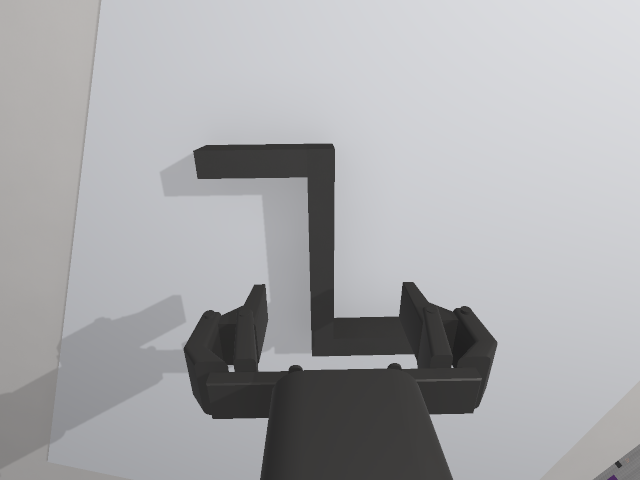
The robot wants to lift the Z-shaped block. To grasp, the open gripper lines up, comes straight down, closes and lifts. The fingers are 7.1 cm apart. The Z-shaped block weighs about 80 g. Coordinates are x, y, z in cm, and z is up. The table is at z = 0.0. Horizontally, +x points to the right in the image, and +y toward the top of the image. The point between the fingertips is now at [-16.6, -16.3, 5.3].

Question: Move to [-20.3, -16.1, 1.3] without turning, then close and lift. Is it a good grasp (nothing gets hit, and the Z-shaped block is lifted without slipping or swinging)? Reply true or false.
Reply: false

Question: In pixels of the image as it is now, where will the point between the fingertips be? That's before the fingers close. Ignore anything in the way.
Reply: [271, 263]

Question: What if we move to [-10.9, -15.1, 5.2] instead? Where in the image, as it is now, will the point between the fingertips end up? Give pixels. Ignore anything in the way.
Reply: [442, 279]

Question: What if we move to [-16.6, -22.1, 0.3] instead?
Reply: [328, 330]
